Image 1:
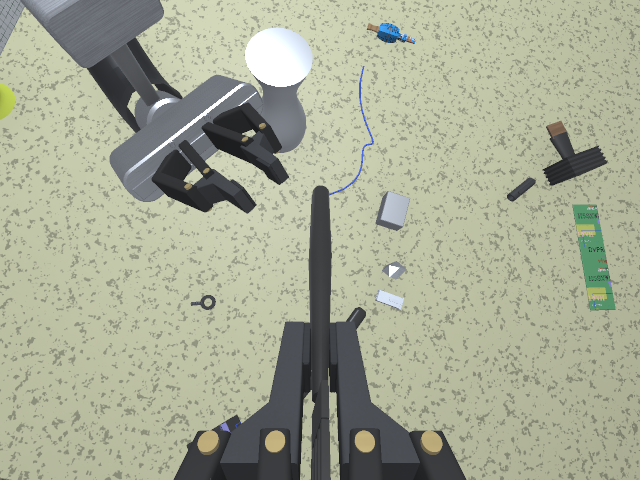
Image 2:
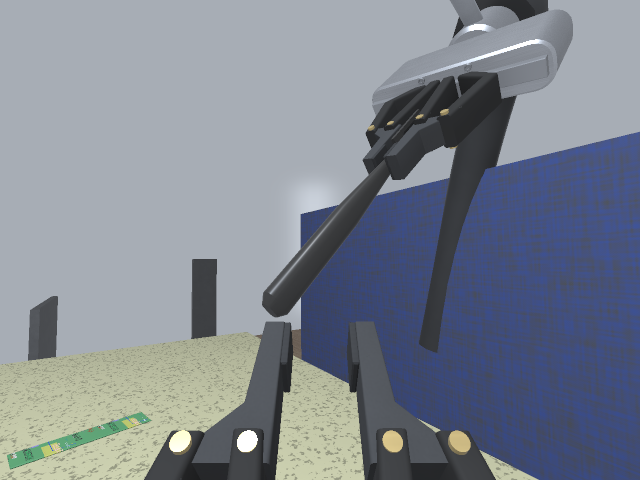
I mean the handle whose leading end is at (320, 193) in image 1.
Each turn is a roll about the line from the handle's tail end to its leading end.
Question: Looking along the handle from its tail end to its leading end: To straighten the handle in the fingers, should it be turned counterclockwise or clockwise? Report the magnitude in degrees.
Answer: 9 degrees counterclockwise

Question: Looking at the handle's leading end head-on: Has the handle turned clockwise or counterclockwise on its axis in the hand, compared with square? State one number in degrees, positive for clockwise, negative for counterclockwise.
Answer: -9

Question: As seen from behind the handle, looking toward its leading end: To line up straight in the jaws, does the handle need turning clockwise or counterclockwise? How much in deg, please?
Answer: 9 degrees counterclockwise

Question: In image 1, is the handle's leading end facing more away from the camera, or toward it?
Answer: Away
